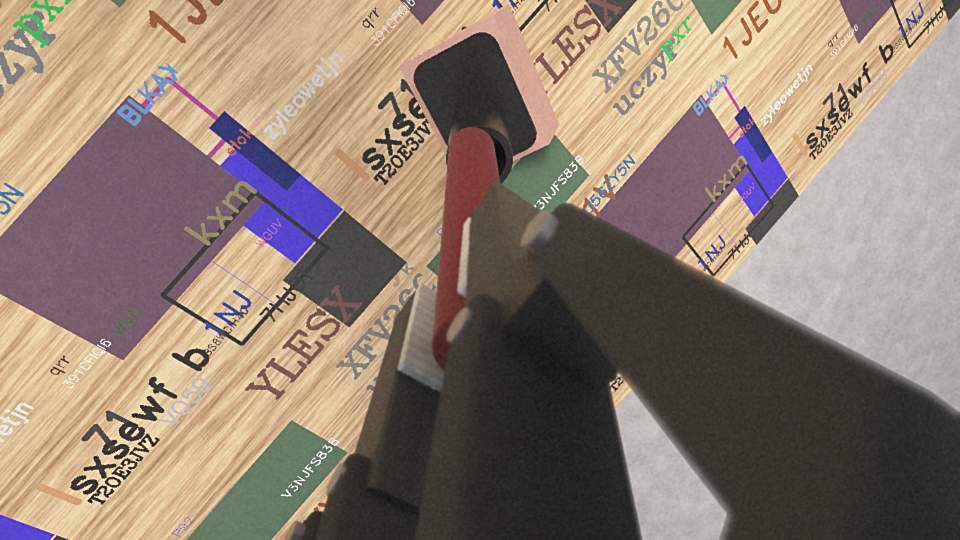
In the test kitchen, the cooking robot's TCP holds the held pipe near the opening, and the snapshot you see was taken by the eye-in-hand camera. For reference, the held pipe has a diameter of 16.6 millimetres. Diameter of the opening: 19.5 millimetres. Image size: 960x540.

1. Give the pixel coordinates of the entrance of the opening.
(479, 159)
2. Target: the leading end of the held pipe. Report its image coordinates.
(471, 149)
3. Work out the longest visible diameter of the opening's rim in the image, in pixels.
53 px
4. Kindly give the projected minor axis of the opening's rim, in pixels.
51 px
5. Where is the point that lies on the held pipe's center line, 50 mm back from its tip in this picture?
(473, 203)
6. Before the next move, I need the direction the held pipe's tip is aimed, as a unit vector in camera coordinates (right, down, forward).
[-0.02, -0.50, 0.87]
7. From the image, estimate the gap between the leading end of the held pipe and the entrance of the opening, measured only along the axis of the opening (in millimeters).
0.5 mm
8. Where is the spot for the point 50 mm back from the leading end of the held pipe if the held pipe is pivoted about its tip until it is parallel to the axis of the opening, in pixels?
(469, 198)
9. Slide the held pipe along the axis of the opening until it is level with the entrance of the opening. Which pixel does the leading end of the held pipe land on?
(471, 149)
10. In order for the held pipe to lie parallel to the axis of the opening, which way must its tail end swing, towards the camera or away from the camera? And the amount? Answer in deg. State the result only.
towards, 2°
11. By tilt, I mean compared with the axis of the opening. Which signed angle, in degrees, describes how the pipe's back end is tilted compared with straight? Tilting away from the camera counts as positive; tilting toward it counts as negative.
+2°
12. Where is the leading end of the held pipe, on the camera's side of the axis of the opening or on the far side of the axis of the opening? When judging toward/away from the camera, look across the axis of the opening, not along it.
camera's side
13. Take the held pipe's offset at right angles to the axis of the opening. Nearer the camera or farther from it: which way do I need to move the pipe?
Farther from it.
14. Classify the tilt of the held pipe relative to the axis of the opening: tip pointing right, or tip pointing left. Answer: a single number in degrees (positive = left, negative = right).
1
